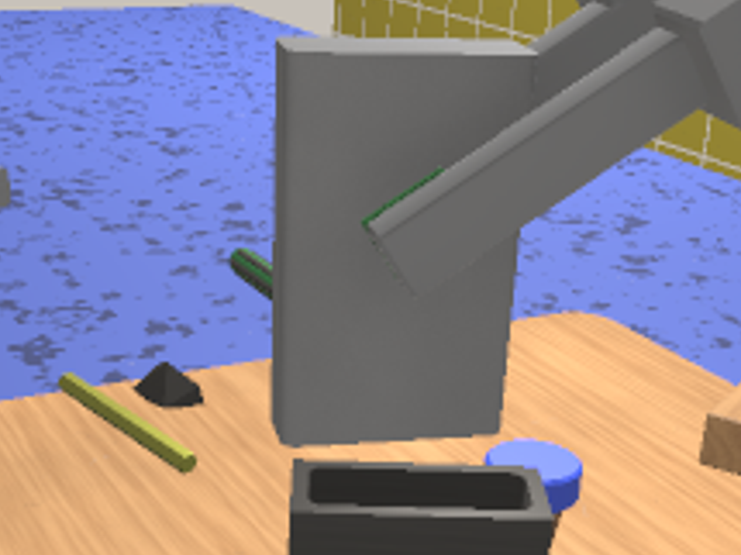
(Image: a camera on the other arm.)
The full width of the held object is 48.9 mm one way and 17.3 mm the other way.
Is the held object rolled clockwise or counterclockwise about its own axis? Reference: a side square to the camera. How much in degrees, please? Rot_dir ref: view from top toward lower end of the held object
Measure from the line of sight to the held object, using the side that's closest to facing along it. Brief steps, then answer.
Across its lower end, its midline runs from (274, 430) to (492, 418)
Square to the camera, that would run from (273, 418) to (497, 430)
So it's rolled about 15° counterclockwise
So: Counterclockwise, 15 deg

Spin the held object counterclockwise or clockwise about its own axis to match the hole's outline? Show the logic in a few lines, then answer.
Across its lower end, its midline runs from (274, 430) to (492, 418)
Matched to the hole, that would run from (273, 420) to (496, 428)
So it's rolled about 12° counterclockwise
So: Clockwise

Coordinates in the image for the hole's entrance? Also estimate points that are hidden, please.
(419, 488)

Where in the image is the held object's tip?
(385, 424)

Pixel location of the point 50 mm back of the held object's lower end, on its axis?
(398, 199)

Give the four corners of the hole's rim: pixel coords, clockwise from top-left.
(308, 466), (524, 473), (534, 511), (306, 504)

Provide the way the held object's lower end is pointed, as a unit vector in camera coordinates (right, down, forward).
[-0.06, 0.89, 0.45]

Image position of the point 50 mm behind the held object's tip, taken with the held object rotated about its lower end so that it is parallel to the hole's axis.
(398, 199)

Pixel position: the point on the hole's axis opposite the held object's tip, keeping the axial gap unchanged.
(423, 429)

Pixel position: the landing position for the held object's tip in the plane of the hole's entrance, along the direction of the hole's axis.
(382, 483)
